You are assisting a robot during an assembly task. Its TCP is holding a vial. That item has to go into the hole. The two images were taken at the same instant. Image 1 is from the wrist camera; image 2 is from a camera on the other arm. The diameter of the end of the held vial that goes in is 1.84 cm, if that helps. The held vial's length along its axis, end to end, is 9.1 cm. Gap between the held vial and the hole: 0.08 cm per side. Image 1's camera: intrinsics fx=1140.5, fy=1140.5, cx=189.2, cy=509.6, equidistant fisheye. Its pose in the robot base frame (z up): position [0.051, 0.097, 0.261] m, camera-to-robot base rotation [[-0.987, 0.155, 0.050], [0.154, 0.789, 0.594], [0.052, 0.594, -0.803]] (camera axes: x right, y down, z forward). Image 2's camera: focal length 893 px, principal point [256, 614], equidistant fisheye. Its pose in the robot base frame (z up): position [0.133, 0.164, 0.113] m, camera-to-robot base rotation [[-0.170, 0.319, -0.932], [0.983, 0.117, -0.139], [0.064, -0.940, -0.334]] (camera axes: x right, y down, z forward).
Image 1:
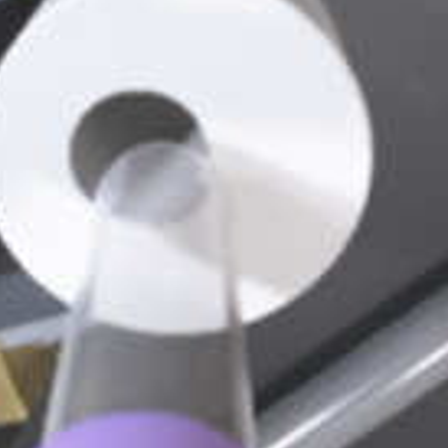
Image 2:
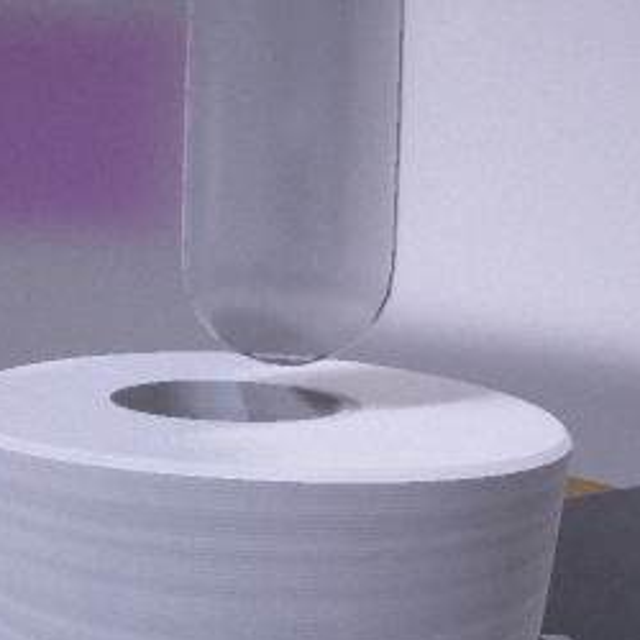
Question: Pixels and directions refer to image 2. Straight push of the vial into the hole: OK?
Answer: Not yet. Move the vial 0.5 cm to the left and 0.2 cm toward the viewer. Then push it straight in.
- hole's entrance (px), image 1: [138, 156]
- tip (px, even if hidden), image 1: [164, 188]
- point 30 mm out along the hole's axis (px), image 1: [122, 240]
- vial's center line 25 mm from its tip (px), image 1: [160, 256]
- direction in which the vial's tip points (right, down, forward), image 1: [0.00, -0.58, 0.82]
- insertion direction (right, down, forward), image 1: [0.02, -0.60, 0.80]
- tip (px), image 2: [285, 363]
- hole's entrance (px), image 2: [227, 398]
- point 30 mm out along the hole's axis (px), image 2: [244, 49]
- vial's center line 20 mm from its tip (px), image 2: [292, 137]
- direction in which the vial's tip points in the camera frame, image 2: [-0.03, 0.93, 0.38]
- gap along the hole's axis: 0.3 cm
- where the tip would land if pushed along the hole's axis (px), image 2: [283, 396]
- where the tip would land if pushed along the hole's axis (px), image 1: [165, 181]
